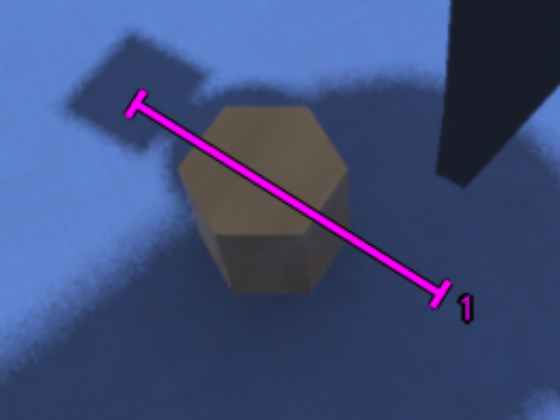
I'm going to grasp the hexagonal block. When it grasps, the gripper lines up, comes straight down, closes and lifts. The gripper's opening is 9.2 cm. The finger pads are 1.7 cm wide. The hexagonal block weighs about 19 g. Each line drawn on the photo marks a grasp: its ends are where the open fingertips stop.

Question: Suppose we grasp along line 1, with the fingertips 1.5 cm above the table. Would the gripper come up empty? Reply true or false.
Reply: false
